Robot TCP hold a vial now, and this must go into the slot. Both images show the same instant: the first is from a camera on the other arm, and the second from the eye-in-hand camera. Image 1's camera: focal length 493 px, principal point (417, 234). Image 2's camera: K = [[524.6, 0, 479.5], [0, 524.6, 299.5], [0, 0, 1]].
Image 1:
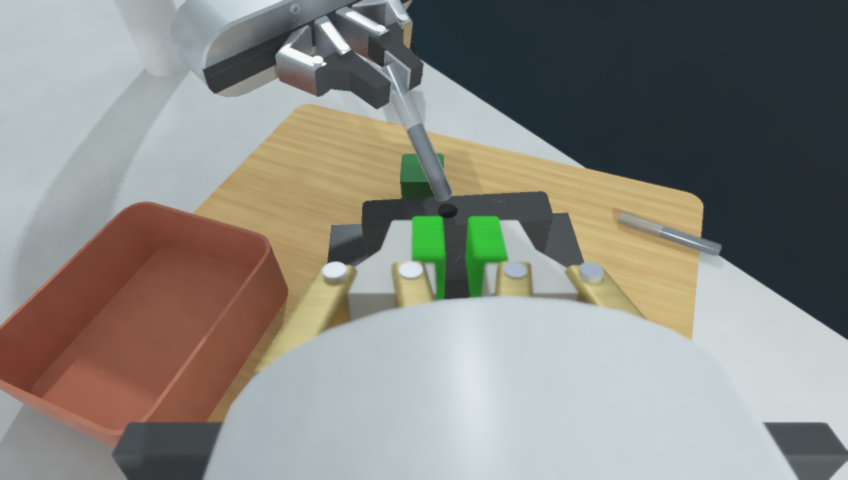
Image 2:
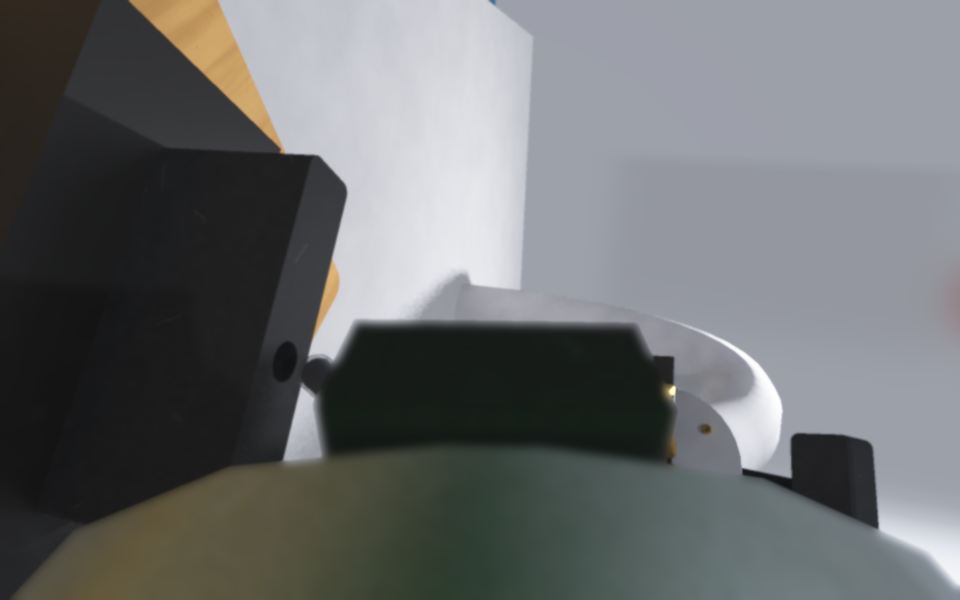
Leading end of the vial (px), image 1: (445, 197)
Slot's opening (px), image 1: (447, 210)
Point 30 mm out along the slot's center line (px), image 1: (448, 168)
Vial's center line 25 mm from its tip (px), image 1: (426, 155)
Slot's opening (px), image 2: (285, 361)
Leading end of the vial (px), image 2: (313, 370)
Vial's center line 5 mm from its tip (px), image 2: (323, 378)
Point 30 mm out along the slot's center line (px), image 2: (391, 377)
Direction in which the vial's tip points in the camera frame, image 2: [-0.69, -0.33, 0.64]
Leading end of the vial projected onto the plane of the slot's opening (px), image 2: (281, 365)
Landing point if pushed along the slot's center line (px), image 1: (445, 209)

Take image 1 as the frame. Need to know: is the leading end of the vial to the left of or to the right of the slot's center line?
Left

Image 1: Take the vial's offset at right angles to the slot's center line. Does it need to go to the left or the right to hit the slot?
right

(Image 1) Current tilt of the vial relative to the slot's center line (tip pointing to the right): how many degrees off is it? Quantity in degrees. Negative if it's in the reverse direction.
23

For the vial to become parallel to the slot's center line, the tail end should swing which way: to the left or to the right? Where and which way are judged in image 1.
Right

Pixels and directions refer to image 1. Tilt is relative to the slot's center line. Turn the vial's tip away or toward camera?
away

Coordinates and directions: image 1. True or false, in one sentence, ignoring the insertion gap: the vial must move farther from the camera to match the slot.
False, it must not move farther from the camera.

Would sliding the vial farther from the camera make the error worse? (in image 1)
Yes

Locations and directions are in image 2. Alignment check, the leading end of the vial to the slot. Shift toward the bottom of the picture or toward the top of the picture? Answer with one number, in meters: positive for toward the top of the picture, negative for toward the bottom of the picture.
0.001

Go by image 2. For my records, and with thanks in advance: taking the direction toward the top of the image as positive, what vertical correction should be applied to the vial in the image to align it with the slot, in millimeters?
+1 mm
